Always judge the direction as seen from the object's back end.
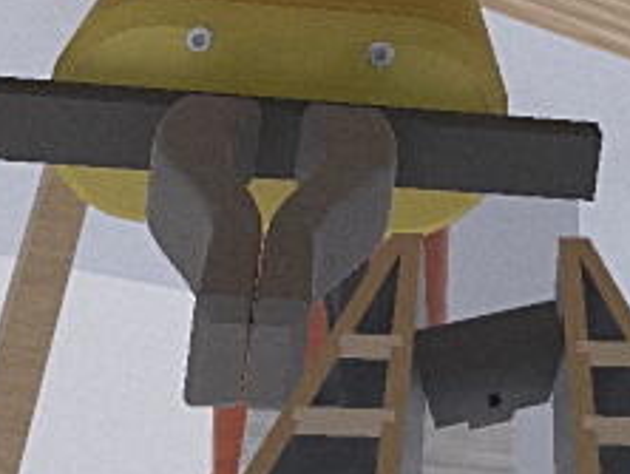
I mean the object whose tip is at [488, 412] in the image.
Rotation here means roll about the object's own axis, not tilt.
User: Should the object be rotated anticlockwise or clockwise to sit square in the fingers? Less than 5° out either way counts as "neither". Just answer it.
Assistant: Clockwise
